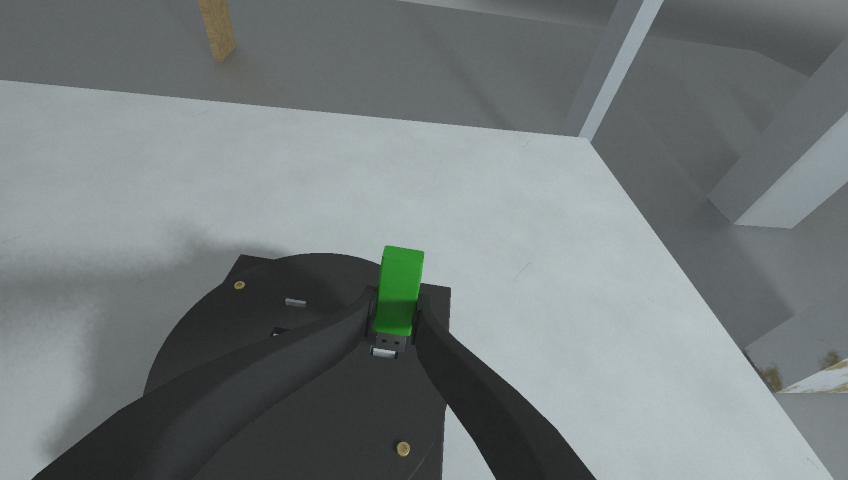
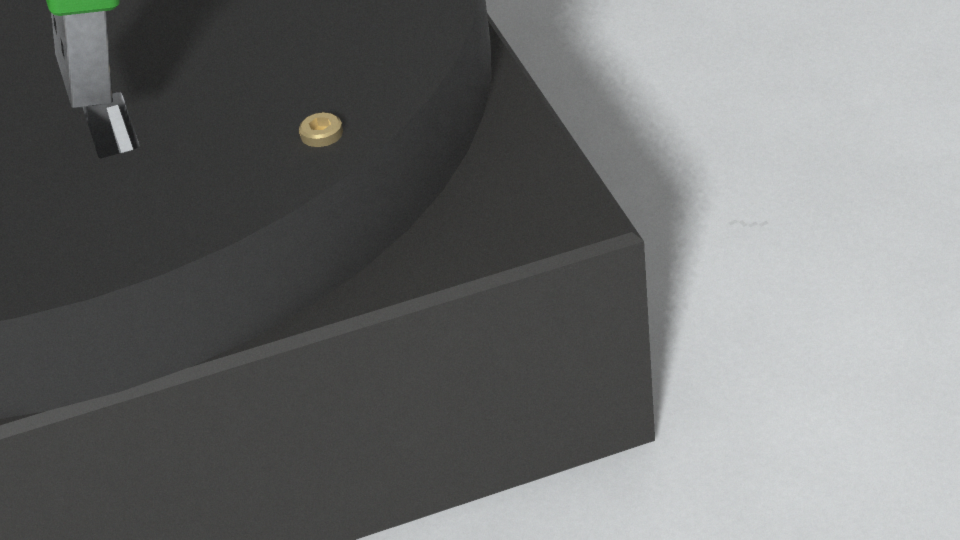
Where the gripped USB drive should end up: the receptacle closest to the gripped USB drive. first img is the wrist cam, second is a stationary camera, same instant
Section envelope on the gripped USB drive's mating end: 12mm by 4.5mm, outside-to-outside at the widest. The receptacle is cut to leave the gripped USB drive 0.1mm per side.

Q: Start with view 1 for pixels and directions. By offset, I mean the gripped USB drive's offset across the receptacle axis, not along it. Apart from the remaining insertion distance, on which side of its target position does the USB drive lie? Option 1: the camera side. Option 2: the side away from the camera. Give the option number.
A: 1

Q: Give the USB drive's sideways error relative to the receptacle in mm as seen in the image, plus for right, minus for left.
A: +2.2 mm

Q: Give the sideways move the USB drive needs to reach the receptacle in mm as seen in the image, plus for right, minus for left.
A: -2.2 mm

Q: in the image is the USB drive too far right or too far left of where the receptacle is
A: too far right

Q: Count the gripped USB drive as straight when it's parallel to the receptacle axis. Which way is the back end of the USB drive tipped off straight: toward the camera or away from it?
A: The back end is tipped away from the camera.

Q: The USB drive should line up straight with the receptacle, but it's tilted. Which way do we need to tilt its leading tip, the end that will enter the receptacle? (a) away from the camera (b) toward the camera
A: a
